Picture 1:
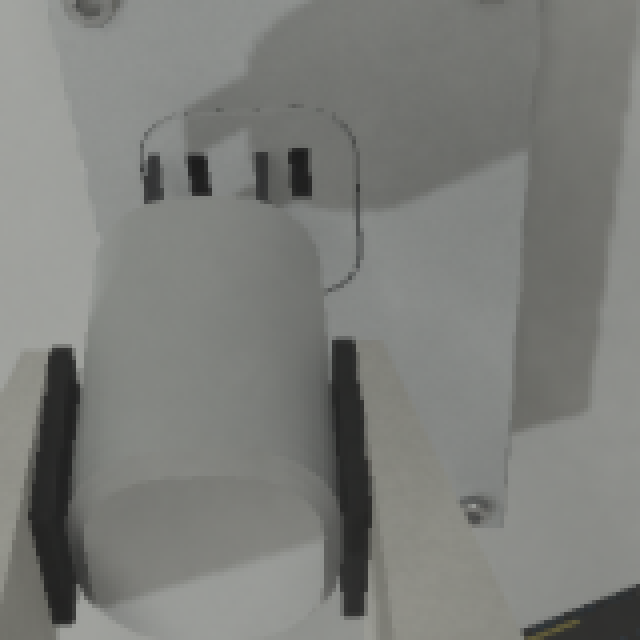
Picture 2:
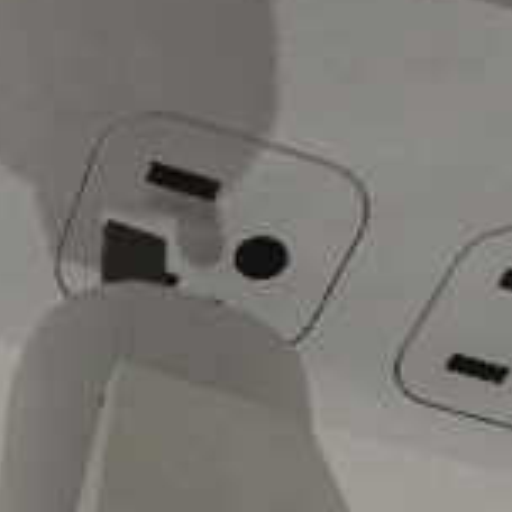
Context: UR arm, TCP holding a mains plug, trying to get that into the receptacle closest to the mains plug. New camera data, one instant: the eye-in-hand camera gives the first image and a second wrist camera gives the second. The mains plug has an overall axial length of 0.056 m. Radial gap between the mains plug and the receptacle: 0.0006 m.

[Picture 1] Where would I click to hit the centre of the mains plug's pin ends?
[210, 208]
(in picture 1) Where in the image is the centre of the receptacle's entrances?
[253, 209]
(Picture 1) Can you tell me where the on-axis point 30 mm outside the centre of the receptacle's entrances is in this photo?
[240, 372]
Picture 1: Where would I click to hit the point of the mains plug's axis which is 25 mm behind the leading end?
[208, 343]
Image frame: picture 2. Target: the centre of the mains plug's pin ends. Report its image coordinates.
[157, 296]
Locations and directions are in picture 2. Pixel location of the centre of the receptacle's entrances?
[209, 243]
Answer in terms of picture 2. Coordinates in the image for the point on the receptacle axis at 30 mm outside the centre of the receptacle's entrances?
[212, 444]
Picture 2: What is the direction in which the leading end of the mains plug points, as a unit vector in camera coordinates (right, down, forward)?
[-0.02, -0.72, 0.70]
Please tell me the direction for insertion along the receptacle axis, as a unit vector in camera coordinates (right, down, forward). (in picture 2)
[0.00, -0.76, 0.65]
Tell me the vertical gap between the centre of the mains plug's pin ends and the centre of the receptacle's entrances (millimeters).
4.9 mm
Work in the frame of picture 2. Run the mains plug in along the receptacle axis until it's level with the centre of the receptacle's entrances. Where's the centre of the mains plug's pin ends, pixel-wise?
[157, 266]
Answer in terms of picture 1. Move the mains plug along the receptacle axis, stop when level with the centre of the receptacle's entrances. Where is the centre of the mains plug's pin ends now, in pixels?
[213, 184]
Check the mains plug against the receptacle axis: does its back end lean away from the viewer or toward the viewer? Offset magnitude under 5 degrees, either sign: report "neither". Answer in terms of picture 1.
neither
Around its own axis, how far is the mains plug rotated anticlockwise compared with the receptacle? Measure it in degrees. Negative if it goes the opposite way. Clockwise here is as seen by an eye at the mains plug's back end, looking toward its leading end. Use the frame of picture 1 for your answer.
-4
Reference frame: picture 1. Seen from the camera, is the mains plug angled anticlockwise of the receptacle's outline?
No
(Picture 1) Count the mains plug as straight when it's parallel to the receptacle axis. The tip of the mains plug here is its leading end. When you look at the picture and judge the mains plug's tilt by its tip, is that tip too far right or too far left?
The tip is too far left.
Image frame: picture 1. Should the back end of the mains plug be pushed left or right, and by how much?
Left, 4°
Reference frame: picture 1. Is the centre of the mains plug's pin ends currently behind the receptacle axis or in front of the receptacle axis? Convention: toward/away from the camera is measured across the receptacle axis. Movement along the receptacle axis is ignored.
in front
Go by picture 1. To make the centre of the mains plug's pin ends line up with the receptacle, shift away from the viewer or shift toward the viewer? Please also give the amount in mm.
away, 3.2 mm
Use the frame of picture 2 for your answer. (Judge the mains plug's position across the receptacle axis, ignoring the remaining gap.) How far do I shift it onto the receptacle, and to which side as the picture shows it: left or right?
5.5 mm to the right
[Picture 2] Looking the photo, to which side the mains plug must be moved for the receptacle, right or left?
Right
